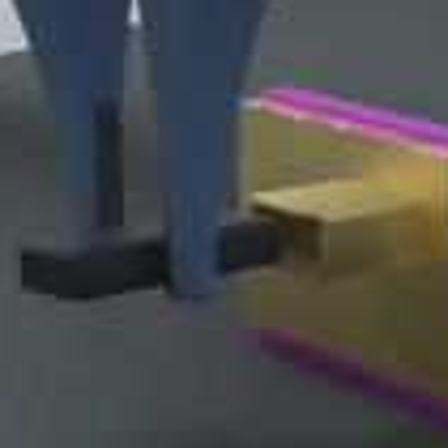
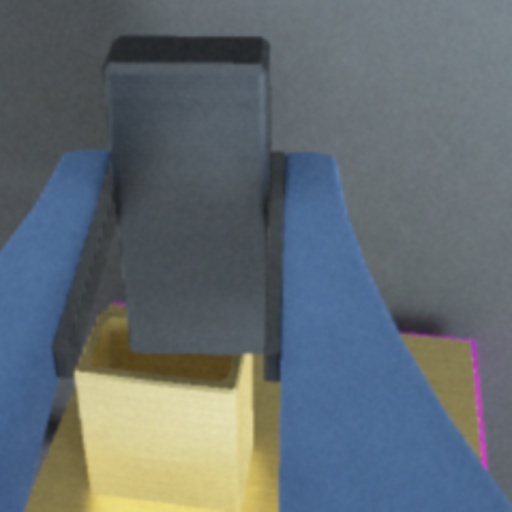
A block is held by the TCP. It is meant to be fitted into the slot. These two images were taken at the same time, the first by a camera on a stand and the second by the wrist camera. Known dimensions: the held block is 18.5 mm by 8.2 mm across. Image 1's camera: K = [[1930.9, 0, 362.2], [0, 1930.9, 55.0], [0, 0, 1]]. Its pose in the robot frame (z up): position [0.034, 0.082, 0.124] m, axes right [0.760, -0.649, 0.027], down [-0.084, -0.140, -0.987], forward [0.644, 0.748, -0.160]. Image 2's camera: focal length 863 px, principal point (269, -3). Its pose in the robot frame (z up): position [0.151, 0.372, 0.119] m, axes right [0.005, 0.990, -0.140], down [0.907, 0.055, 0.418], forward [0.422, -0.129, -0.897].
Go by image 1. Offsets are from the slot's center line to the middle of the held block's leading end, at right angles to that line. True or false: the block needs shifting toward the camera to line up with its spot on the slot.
True

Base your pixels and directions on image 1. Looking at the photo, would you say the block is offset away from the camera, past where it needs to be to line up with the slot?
Yes

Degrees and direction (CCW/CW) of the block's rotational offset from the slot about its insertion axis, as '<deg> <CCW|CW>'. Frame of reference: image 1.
7 CCW

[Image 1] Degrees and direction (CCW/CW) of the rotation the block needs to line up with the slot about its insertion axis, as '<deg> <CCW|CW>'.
7 CW

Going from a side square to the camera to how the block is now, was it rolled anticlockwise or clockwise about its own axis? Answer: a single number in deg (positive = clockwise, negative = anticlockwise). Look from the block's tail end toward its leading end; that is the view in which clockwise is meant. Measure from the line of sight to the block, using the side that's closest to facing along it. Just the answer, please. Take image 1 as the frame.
12
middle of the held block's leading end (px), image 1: (253, 235)
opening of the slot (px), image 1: (285, 238)
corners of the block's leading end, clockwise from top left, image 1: (224, 213), (280, 221), (282, 258), (226, 248)
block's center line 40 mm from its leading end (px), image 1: (62, 269)
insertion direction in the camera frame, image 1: [0.76, -0.08, 0.64]
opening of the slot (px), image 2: (164, 347)
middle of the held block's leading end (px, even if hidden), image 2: (202, 334)
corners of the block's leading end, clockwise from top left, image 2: (143, 315), (265, 317), (263, 354), (136, 352)
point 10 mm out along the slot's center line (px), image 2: (160, 292)
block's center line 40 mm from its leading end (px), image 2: (189, 75)
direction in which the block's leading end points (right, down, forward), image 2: [0.00, 0.91, 0.42]
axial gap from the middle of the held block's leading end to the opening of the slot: 3 mm
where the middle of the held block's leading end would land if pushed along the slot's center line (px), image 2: (203, 351)
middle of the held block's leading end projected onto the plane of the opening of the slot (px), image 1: (267, 232)
